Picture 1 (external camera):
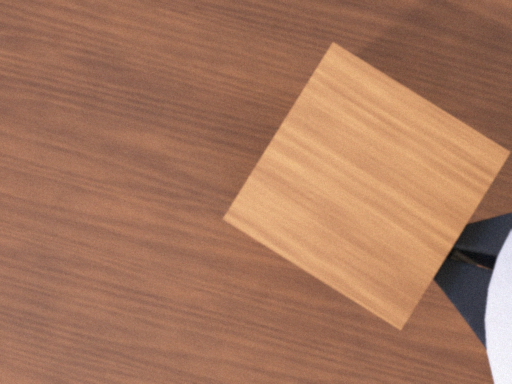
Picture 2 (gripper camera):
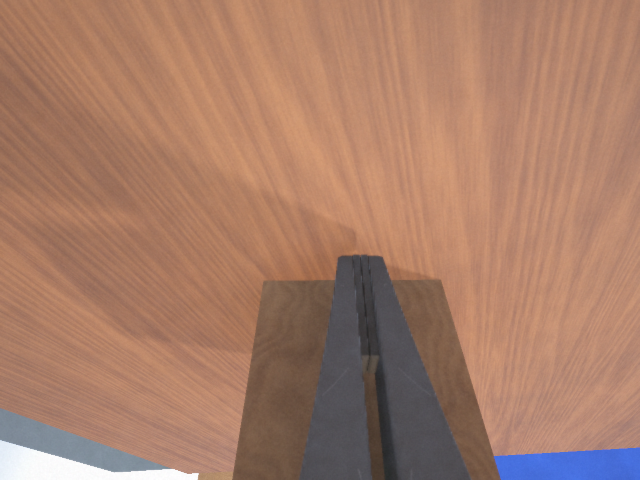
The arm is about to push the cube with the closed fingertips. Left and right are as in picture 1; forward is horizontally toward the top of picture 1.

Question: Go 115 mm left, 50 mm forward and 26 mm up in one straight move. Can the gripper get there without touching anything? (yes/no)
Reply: no
